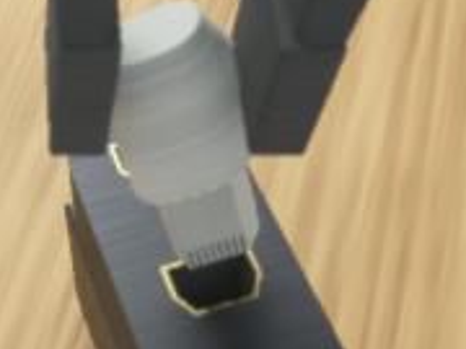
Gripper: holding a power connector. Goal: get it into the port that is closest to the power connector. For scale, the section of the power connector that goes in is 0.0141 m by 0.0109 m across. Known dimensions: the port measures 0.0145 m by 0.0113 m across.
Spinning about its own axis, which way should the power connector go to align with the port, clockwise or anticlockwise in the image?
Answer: It should go anticlockwise.

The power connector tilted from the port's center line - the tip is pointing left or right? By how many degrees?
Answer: 16 degrees right

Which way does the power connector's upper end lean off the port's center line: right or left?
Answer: Left

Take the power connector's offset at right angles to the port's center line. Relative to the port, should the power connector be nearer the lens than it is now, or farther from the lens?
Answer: Nearer

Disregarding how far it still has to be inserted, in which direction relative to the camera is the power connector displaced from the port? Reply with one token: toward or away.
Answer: away

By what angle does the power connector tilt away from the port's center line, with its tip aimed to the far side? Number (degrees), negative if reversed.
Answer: -3

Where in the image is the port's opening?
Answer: (214, 280)

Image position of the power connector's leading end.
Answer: (216, 238)

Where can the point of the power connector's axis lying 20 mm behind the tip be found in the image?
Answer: (185, 142)

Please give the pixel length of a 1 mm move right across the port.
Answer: 5.9

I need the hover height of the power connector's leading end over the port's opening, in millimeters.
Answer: 5.9

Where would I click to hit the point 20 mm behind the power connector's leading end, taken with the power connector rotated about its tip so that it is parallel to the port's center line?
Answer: (221, 142)

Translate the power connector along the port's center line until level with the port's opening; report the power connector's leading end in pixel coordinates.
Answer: (215, 262)

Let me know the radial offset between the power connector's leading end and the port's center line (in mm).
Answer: 4.0
